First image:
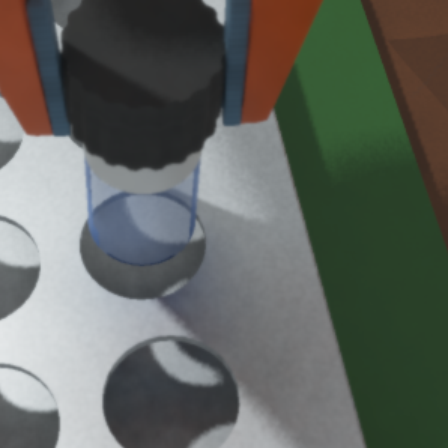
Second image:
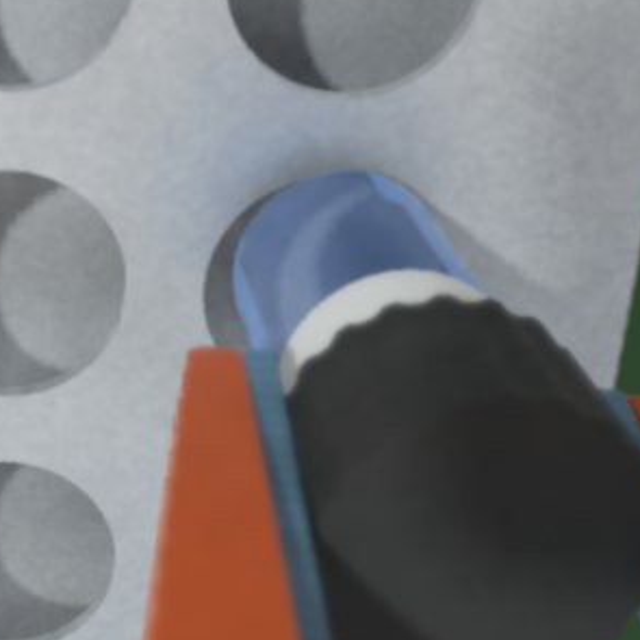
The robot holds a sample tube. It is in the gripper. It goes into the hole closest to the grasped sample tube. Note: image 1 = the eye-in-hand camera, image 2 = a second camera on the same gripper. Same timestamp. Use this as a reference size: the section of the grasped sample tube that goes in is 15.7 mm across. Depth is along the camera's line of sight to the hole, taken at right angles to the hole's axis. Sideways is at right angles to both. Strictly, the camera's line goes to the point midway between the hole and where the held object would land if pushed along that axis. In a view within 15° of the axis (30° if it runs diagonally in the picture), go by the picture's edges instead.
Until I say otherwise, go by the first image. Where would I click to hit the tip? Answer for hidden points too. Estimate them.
(141, 221)
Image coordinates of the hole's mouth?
(142, 242)
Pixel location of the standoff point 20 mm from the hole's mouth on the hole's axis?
(136, 168)
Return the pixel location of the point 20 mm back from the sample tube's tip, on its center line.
(142, 145)
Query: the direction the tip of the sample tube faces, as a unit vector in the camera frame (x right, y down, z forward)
[0.01, 0.57, 0.82]
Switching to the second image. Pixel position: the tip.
(334, 266)
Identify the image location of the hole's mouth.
(323, 292)
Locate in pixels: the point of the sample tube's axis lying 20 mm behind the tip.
(394, 380)
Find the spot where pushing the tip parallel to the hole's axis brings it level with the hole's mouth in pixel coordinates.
(331, 259)
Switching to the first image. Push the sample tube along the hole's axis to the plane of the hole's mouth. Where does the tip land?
(142, 226)
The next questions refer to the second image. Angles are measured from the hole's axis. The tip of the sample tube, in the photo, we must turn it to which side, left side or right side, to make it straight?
right
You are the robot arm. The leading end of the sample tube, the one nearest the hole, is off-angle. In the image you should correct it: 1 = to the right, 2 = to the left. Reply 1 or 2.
1
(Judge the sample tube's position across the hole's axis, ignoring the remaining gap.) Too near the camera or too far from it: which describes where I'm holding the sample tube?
Too near the camera.
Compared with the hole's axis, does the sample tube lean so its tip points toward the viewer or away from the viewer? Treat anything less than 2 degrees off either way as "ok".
ok
